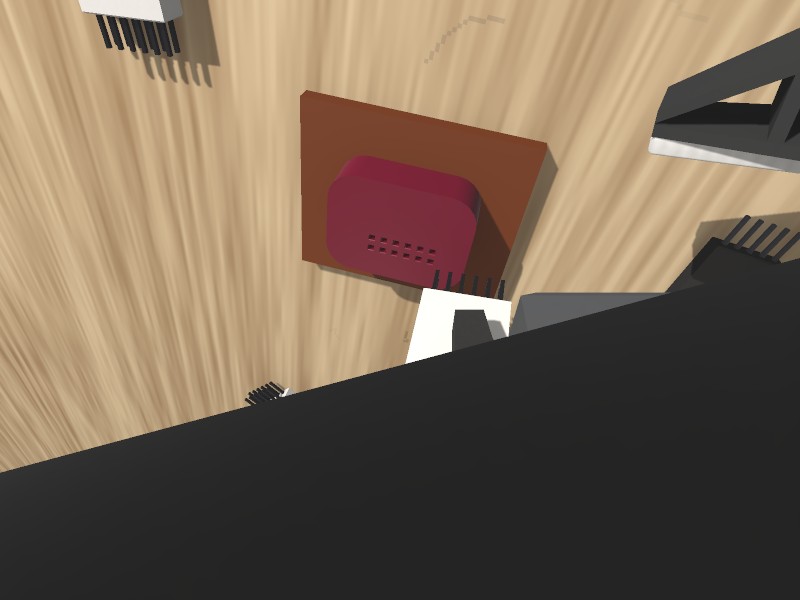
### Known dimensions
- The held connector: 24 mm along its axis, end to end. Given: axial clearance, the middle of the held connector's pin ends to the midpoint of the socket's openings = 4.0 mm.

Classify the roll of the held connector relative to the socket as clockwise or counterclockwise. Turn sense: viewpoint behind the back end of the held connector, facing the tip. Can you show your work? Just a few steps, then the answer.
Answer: Across its tip, its midline runs from (435, 275) to (503, 285)
Matched to the socket, that would run from (435, 273) to (502, 288)
So it's rolled about 6° counterclockwise
=> Counterclockwise
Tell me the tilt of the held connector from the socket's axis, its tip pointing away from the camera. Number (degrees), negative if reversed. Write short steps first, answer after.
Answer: Tip at (469, 280)
10 mm back along its center line: (462, 320)
If it were straight, that would be at (462, 314)
The difference has a component of 5.9 px away from the camera
At about 3.98 px/mm, that's 5.9 / 3.98 = 1.5 mm
Its back end leans asin(1.5 / 10) = 9° that way, so its tip points toward the camera
=> -9
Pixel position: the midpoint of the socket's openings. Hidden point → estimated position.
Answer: (401, 250)
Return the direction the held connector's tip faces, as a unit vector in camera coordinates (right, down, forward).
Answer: [0.21, -0.76, 0.62]
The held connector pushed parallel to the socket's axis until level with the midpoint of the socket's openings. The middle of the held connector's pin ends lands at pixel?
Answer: (471, 268)
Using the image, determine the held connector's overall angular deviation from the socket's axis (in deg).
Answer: 9°
